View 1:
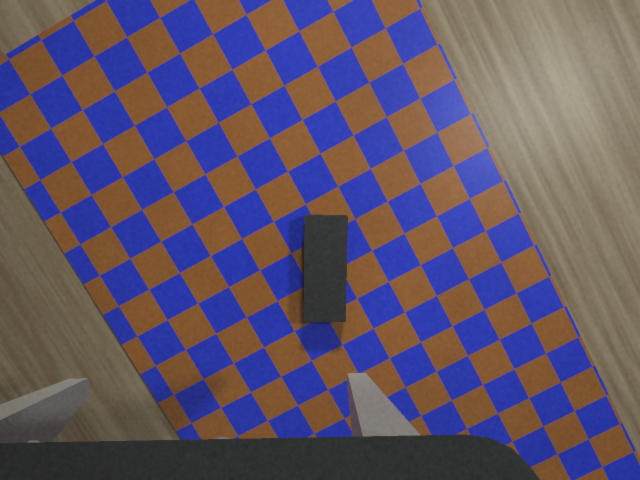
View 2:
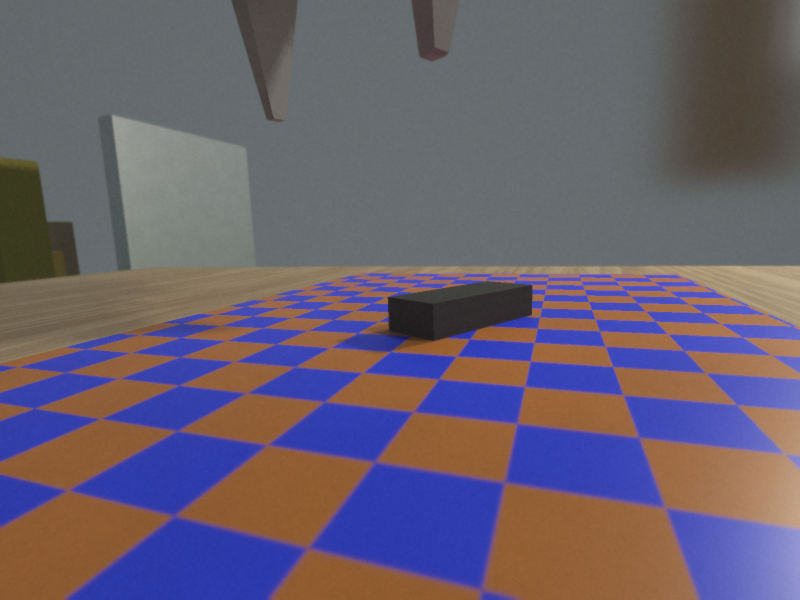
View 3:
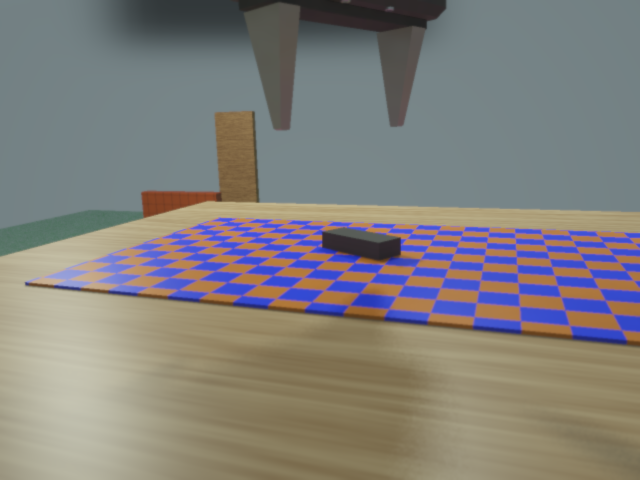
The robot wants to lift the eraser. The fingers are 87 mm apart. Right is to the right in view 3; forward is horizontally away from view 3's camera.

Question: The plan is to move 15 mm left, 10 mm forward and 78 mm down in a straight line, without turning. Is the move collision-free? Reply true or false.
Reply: false
